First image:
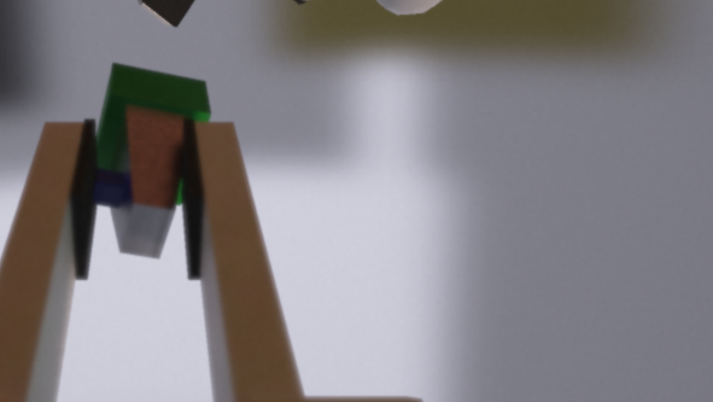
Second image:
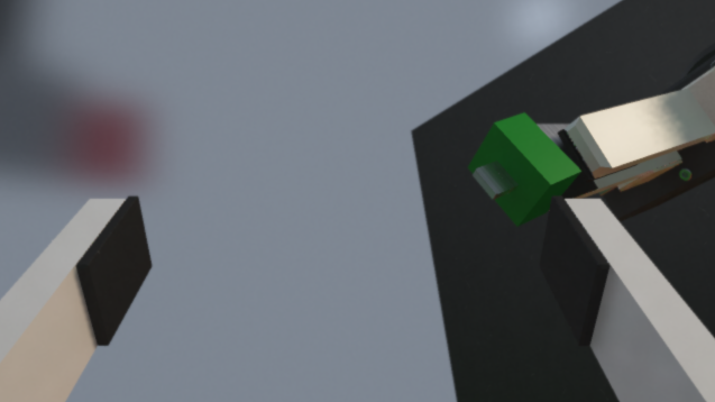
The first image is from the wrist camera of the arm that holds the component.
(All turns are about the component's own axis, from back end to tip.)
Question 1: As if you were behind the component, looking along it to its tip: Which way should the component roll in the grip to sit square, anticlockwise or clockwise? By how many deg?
anticlockwise, 13.0°

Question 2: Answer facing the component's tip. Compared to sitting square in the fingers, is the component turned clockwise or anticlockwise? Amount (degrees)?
anticlockwise, 13.0°
